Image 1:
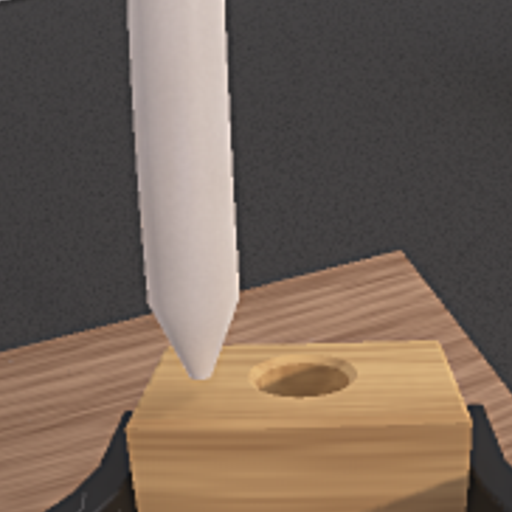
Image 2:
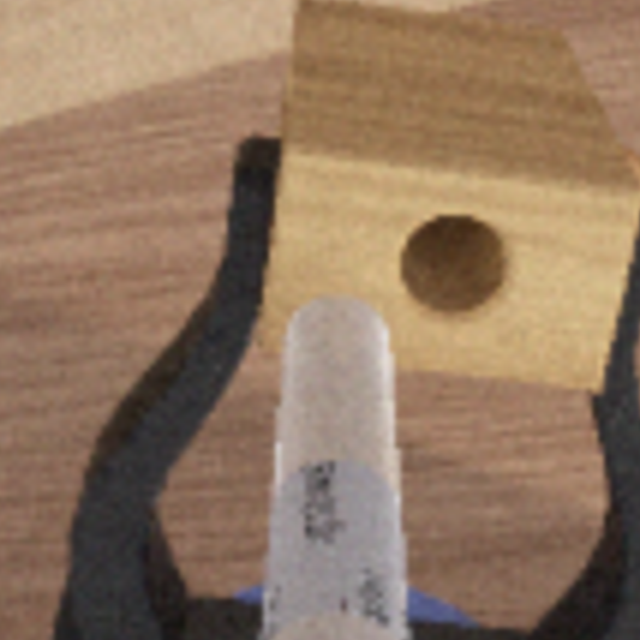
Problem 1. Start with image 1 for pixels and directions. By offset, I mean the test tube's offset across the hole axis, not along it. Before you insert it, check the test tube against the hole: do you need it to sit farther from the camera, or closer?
Farther
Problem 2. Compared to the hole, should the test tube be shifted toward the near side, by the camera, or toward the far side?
Toward the far side, 4.5 mm.
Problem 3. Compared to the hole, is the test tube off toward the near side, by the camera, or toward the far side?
Toward the near side, 4.5 mm.
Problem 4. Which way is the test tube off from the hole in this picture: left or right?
left
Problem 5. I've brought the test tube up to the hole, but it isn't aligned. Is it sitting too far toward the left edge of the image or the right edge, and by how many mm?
The left edge, 14.5 mm
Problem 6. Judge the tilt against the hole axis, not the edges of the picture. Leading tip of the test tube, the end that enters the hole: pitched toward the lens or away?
Toward the lens
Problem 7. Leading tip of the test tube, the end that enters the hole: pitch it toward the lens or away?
Away
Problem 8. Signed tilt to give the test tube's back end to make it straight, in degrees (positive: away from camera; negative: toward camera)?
-2°
